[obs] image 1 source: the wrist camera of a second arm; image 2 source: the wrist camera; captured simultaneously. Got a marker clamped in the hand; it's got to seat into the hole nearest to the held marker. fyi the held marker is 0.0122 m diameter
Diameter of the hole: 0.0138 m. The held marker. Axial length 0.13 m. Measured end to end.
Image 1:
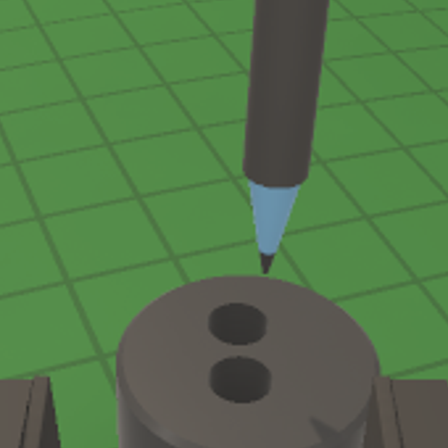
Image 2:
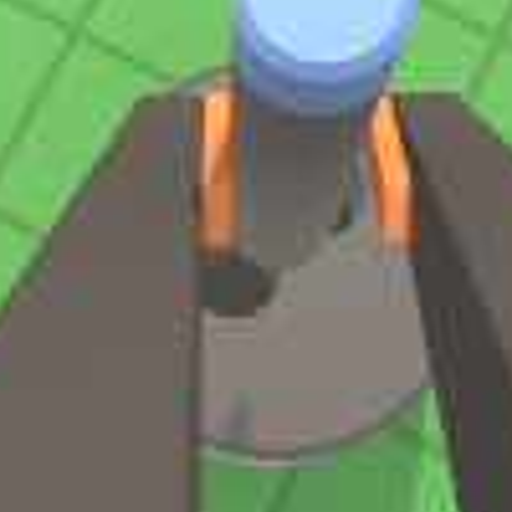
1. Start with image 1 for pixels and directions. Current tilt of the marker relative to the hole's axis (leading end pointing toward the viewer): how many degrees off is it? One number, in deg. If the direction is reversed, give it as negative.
0.0

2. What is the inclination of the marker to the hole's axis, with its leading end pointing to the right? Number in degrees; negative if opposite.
0.0

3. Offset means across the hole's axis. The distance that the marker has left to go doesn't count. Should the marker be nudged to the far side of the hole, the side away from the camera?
No

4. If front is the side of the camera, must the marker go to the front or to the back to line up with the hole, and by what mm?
To the front, 4.5 mm.
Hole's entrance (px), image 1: (240, 379)
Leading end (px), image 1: (265, 272)
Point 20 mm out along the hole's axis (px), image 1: (246, 309)
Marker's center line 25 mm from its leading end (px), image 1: (275, 167)
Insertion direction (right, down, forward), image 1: [-0.04, 0.69, 0.73]
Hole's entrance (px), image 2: (234, 269)
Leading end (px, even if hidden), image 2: (275, 244)
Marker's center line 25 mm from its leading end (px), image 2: (280, 217)
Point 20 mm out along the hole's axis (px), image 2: (234, 252)
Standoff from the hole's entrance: 0.0262 m
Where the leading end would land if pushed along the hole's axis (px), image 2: (270, 267)
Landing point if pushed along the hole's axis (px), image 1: (255, 365)
